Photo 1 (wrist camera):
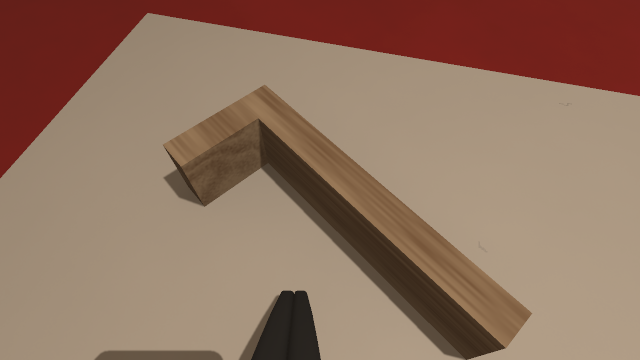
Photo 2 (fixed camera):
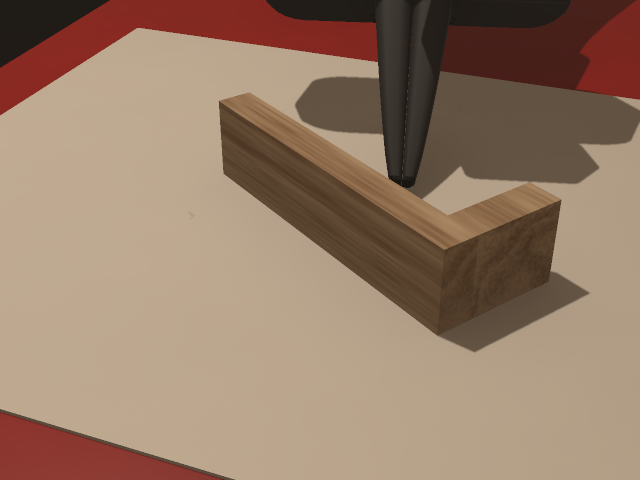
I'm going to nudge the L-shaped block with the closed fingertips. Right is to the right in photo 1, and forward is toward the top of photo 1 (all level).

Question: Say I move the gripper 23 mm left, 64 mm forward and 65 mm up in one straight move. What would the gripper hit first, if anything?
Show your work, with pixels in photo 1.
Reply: Path of the gripper's tip: (294, 298) to (217, 45)
Height above the table: 6 mm to 71 mm
Nothing is in the way.
Answer: Nothing
